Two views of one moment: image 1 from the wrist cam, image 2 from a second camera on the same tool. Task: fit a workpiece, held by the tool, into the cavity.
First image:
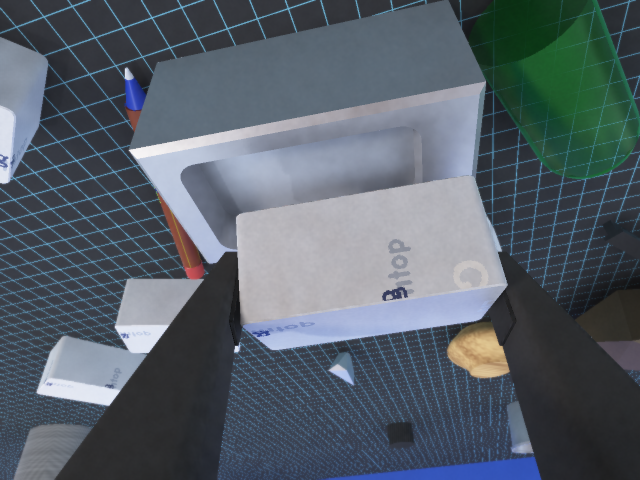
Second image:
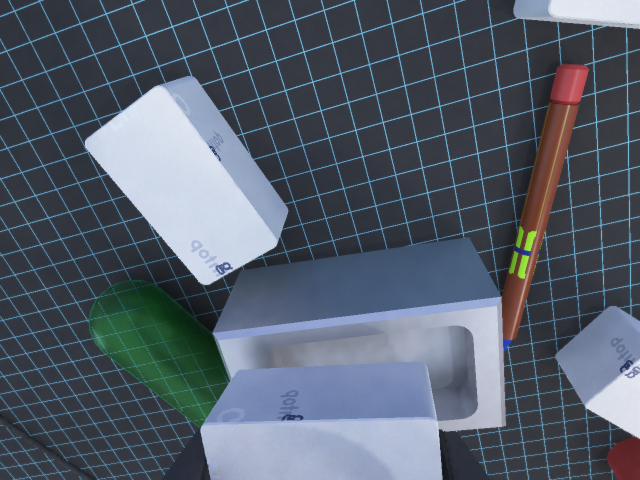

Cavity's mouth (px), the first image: (308, 196)
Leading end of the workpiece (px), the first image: (356, 222)
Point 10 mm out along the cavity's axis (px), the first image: (309, 226)
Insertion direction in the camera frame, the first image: [-0.04, -0.79, 0.61]
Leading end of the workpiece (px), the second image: (333, 413)
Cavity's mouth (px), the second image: (373, 383)
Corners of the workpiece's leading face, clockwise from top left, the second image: (233, 369), (426, 360), (434, 457), (249, 460)
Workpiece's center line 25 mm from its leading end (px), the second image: (321, 477)
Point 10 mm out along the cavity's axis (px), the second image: (374, 409)
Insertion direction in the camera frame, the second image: [0.07, -0.43, 0.90]
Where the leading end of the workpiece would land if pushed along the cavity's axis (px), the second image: (334, 385)
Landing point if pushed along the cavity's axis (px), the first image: (352, 191)

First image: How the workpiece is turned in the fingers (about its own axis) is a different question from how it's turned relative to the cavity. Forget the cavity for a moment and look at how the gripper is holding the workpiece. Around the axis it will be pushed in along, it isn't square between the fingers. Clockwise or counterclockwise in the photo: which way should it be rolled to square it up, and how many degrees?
clockwise, 7.4 degrees

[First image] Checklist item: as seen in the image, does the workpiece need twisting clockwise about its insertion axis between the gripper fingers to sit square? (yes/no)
Yes

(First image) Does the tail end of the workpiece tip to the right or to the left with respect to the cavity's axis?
Right

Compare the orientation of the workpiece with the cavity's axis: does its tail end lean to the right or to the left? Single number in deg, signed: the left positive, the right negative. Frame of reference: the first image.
-3.4

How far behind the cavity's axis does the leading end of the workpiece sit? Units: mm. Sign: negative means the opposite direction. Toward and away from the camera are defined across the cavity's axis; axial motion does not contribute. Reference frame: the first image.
-0.7

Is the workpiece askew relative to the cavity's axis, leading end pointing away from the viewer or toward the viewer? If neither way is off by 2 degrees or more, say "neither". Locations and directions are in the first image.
Toward

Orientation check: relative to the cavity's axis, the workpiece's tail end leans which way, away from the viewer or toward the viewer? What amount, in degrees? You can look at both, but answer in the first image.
Away, 13.1 degrees

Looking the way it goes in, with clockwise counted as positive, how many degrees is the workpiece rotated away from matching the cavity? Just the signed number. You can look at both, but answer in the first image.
+2.8

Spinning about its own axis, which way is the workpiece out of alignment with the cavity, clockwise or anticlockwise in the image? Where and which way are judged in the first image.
It's out clockwise.
